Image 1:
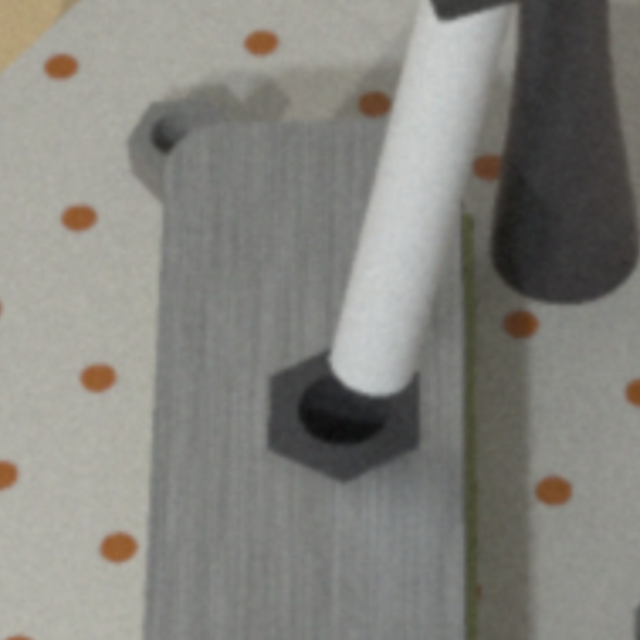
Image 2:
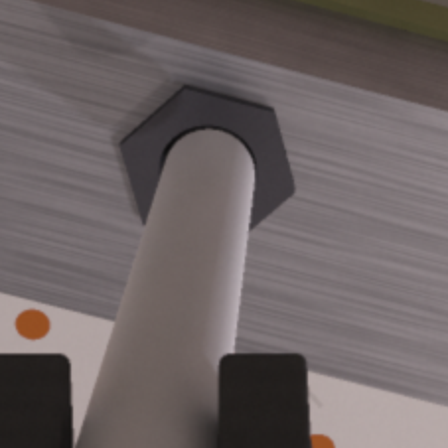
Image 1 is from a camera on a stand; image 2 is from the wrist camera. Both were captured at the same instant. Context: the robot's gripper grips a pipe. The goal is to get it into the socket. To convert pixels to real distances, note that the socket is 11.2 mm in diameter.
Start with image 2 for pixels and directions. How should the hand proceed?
Swing the pipe's rear end 3° to the right and 14° away from the viewer, pivoting on its tip. Shift the pipe 3.7 mm away from the viewer. Then push it straight in.
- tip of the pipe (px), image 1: (372, 364)
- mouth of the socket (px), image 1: (344, 408)
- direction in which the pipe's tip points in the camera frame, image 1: [-0.22, 0.63, 0.75]
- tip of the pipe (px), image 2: (209, 174)
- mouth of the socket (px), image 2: (207, 169)
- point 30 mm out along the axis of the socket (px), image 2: (198, 328)
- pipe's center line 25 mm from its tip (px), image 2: (193, 248)
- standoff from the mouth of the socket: 7.5 mm
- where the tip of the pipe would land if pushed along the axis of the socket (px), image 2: (211, 140)
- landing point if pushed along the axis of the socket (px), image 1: (374, 404)
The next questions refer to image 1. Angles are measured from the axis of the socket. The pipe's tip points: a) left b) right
a
